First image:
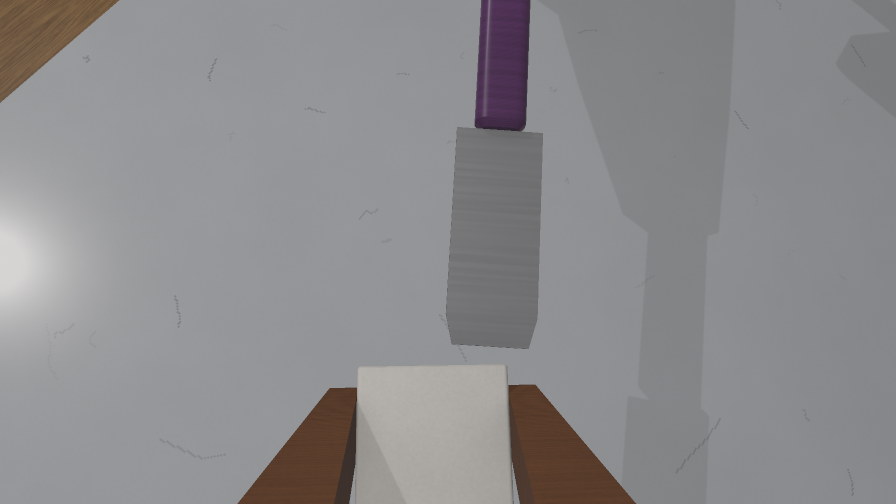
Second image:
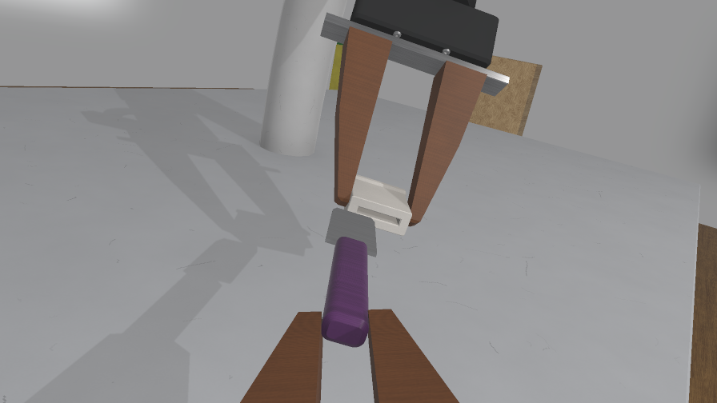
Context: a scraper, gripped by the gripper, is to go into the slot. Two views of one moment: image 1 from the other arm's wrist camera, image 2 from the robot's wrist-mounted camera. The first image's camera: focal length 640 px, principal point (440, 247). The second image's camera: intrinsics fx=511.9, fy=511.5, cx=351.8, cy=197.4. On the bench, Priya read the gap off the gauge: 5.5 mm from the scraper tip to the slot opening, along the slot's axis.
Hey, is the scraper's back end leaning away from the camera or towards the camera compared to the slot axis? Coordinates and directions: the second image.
towards
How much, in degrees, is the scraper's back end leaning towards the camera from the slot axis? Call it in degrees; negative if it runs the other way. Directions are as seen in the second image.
6
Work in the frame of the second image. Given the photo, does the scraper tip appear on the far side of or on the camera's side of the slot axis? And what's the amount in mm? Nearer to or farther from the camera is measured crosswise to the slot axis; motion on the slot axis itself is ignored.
camera's side, 6.2 mm
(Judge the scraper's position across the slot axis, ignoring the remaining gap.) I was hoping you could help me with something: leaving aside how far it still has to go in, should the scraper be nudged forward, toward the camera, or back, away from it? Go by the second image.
back
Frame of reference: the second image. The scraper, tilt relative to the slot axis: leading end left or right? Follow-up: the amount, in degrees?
right, 2 deg
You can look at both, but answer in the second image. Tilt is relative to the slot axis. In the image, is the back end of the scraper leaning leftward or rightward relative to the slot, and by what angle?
Leftward, 2°
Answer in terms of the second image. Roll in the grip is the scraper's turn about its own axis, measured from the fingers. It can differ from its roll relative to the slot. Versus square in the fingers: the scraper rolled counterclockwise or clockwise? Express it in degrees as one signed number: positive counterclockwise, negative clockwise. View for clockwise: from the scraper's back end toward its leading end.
-18
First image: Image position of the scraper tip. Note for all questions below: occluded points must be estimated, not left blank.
(490, 346)
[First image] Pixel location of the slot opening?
(432, 368)
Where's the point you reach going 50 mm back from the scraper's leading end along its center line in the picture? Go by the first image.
(498, 166)
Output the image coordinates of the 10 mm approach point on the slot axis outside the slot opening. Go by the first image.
(431, 330)
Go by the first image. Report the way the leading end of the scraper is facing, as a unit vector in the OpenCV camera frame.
[-0.06, 0.97, -0.21]
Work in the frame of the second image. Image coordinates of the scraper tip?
(353, 213)
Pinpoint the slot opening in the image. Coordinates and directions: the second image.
(378, 216)
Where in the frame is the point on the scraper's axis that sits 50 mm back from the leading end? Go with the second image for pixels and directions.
(351, 240)
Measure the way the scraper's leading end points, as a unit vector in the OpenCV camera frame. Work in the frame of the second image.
[0.02, -0.23, 0.97]
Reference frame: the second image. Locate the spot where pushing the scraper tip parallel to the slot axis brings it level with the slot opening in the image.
(353, 210)
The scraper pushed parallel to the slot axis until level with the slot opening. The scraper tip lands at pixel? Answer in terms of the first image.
(490, 367)
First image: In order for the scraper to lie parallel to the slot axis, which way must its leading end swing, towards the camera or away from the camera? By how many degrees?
towards, 4 deg
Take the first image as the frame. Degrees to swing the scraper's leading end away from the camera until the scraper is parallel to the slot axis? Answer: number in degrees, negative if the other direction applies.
-4
